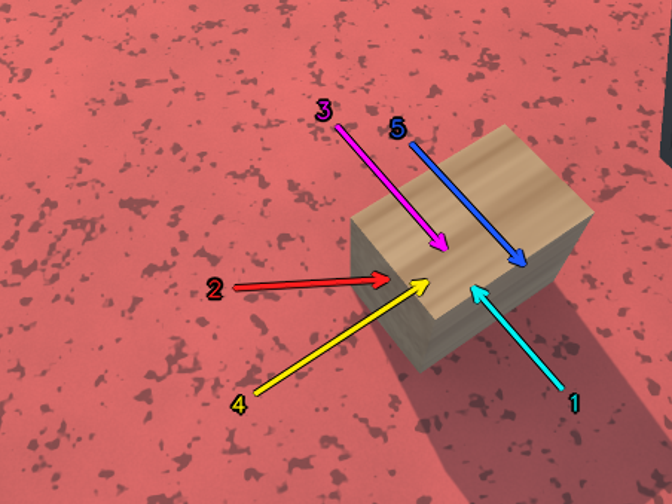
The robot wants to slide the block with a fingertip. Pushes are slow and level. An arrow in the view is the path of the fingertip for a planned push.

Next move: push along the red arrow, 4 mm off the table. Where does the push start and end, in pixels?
From [235, 288] to [386, 279]

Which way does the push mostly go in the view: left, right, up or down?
right

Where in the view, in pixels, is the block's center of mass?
[461, 252]

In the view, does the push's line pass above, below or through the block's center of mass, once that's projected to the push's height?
Through it

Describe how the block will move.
It slides along with almost no turn.
